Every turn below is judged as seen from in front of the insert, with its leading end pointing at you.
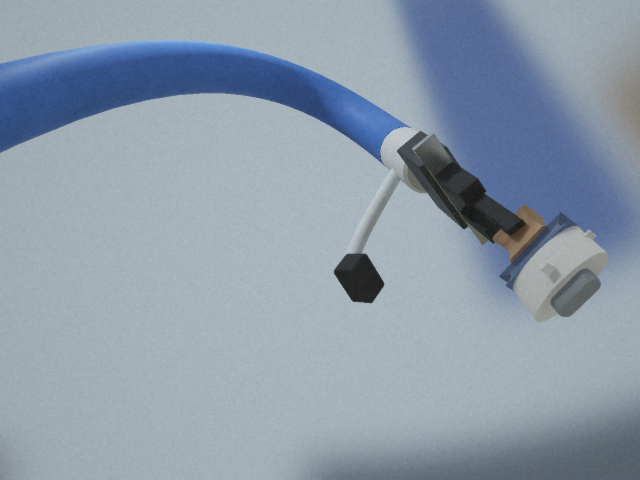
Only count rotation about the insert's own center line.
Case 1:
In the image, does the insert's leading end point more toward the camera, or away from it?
toward
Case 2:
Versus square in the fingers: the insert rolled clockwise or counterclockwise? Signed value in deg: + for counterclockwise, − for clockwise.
16
